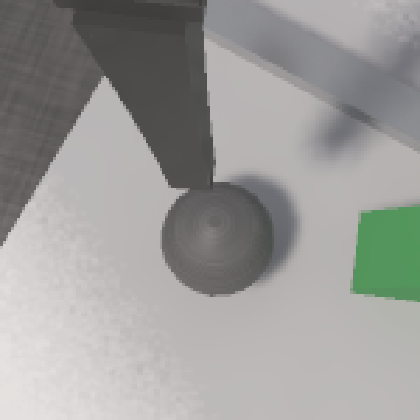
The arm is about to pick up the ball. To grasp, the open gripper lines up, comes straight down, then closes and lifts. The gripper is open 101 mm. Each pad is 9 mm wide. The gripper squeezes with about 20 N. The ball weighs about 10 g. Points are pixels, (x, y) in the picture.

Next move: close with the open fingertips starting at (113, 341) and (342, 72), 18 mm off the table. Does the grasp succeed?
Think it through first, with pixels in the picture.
Way in: clear.
The fingers overlap it by 13 mm from their tips.
Width at the pads: 30 mm
Once gripped, the pads press on it about 10° from head-on.
Weight: about 10 g
Center of mass: (218, 238), 3 mm horizontally from the middle of where it's gripped
The pads can hold that.
Answer: Yes
